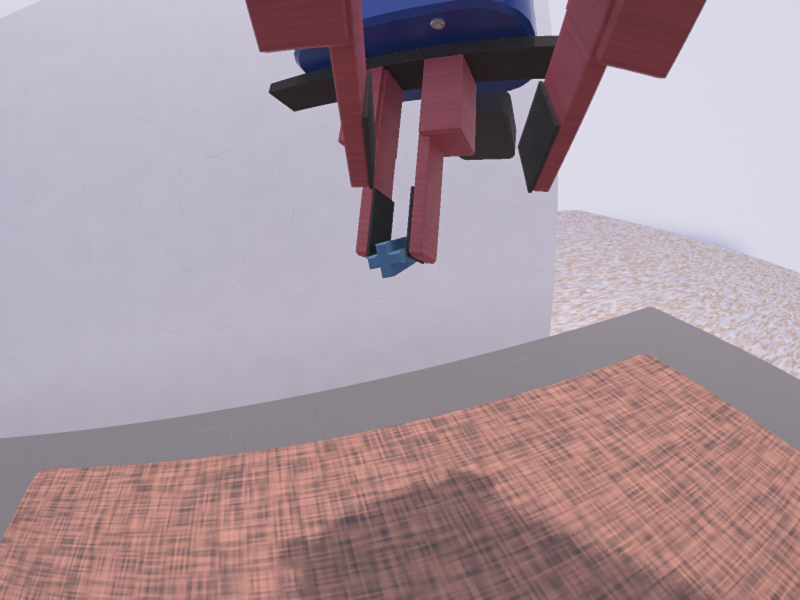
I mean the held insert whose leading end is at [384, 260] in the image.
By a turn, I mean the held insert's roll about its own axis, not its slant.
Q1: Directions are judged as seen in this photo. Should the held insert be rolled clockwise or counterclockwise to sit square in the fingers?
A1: clockwise
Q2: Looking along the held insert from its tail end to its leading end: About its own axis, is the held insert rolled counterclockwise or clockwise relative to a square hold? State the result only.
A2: clockwise
